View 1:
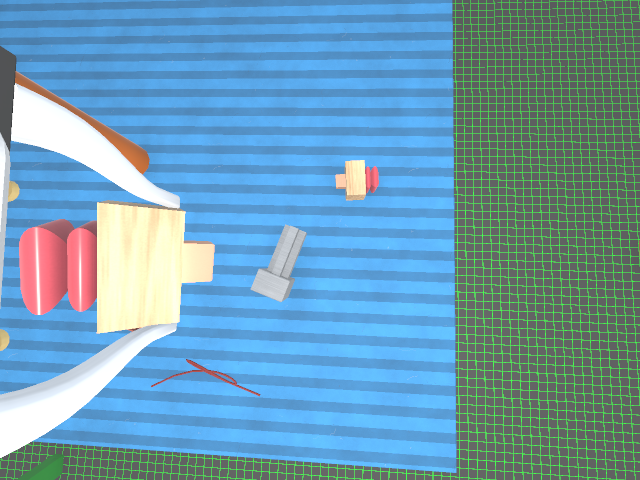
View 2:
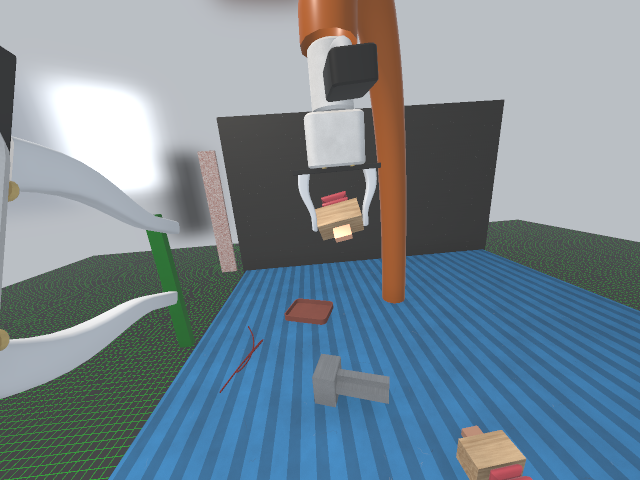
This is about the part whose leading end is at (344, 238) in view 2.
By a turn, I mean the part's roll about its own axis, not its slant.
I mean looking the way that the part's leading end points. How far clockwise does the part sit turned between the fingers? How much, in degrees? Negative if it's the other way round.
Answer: 14
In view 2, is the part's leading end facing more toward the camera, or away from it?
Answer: toward
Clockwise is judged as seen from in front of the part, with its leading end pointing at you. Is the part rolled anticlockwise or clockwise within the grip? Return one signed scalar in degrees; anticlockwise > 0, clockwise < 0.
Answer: 14
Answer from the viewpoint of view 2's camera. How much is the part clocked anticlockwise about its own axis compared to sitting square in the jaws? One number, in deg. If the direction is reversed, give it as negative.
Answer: 14
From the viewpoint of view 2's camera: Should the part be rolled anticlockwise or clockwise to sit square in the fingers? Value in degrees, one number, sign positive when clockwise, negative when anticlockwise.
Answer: 14
